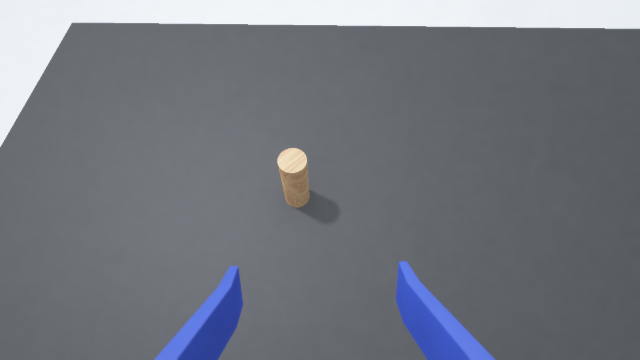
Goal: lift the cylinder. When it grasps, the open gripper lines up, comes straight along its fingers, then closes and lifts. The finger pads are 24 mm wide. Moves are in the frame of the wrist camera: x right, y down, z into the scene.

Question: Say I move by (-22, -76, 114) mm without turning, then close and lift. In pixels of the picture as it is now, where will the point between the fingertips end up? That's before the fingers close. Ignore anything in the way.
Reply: (292, 151)

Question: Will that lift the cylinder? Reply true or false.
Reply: true
